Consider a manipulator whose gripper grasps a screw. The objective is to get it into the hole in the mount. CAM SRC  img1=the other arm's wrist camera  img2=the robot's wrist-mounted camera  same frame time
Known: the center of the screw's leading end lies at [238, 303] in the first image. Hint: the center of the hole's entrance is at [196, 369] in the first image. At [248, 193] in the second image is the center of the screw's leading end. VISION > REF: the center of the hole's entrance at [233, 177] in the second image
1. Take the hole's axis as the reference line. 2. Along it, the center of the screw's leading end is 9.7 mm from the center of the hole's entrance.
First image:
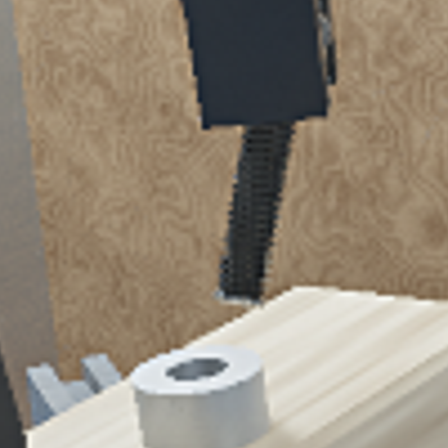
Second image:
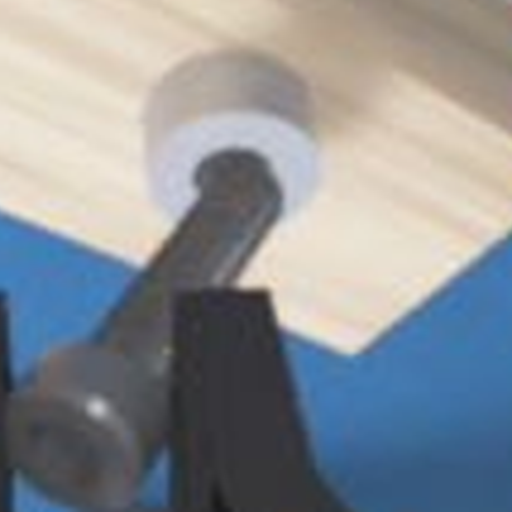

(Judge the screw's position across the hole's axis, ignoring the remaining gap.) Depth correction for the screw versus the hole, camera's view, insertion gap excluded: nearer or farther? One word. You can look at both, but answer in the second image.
farther

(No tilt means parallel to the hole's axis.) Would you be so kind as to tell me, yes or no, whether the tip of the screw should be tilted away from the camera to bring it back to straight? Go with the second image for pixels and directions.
No

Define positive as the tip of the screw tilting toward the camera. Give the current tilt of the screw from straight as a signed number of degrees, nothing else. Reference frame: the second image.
-20

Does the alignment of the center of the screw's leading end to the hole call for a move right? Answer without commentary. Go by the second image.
No

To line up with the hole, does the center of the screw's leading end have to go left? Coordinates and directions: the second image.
Yes

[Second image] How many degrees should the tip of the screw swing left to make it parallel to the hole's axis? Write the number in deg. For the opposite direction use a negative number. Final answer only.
22

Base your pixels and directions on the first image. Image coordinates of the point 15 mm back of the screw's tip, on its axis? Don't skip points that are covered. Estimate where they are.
[256, 201]

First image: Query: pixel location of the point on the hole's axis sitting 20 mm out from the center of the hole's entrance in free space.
[177, 239]

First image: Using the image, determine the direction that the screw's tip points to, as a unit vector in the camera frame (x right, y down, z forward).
[-0.17, 0.98, -0.04]

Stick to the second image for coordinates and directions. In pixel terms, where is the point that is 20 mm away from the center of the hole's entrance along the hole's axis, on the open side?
[248, 321]

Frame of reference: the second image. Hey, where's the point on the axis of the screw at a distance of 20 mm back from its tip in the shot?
[175, 296]

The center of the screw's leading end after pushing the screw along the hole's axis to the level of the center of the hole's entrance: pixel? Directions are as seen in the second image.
[241, 127]

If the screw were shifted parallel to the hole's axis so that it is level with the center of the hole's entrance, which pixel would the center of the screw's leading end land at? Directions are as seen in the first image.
[247, 365]

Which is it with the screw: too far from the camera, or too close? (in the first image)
Too close to the camera, 1.4 mm.

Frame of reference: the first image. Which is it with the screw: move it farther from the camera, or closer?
Move it farther from the camera, 1.4 mm.
